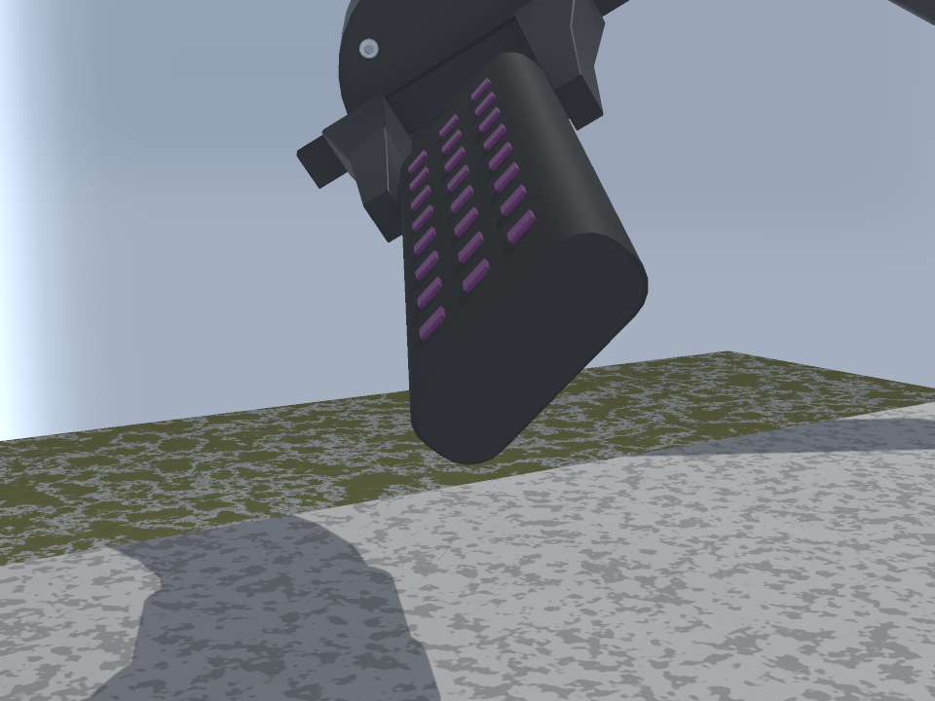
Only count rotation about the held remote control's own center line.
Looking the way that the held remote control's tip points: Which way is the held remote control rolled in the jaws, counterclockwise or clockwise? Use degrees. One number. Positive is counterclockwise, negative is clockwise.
-18
